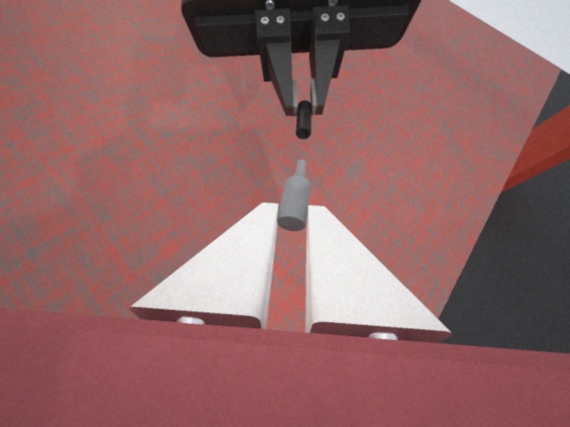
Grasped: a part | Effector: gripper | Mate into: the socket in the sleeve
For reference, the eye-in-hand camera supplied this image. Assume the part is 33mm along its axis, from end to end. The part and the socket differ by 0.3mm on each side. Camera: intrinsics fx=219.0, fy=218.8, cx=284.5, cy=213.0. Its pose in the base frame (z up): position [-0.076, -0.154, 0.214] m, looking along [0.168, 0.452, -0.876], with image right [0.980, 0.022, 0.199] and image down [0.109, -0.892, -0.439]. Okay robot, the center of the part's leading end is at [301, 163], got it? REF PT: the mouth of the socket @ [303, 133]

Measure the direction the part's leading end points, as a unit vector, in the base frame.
[0.16, 0.99, -0.06]

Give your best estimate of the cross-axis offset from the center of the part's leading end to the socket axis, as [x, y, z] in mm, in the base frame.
[0.1, 0.0, 0.1]

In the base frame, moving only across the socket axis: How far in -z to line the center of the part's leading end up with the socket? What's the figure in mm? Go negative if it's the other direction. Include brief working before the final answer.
Move right ≈ 0.1 mm, along [0.97, -0.05, 0.24]
Move away from the camera ≈ 0.0 mm, along [0.24, -0.08, -0.97]
z: 0.1 × 0.24 + 0.0 × -0.97 = 0.0 mm
Answer: 0.0

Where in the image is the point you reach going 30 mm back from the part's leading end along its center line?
[292, 216]

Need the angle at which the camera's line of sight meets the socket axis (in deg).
38°

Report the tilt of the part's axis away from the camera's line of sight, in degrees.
45°

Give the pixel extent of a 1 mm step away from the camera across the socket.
1.6

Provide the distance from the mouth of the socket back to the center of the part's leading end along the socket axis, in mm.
20.8 mm

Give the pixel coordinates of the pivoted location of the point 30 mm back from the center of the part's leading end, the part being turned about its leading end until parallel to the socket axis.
[299, 217]

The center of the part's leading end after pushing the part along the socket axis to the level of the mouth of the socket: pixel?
[303, 133]
